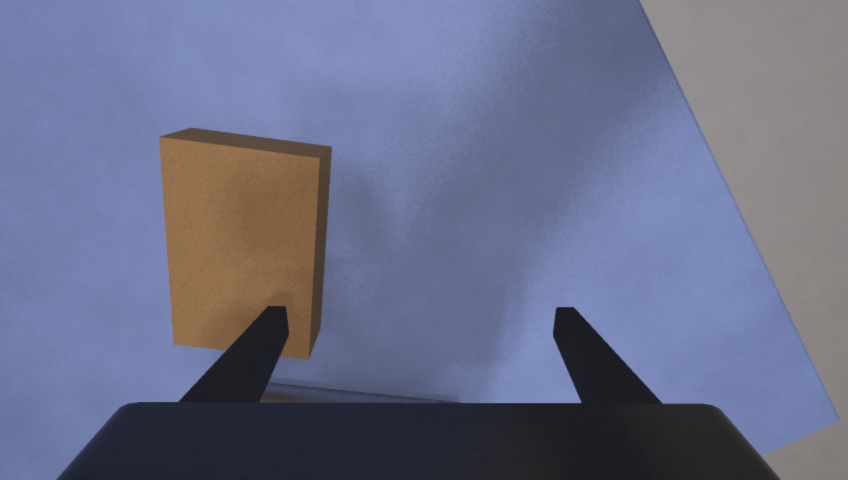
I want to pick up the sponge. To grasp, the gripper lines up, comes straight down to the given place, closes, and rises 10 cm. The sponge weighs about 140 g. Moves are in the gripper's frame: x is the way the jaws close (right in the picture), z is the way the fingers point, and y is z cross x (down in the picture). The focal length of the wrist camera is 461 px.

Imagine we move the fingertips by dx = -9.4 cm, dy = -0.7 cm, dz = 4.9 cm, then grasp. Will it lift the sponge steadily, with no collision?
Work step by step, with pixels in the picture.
Open fingertips: (113, 251) and (327, 252)
Their height above the table: 1.7 cm
Way in: clear.
The fingers overlap it by 1.1 cm from their tips.
Width at the pads: 6.5 cm
Once gripped, the pads press on it about 5° from head-on.
Weight: about 140 g
Center of mass: (251, 247), 0.1 cm horizontally from the middle of where it's gripped
The pads can hold that.
Answer: Yes.
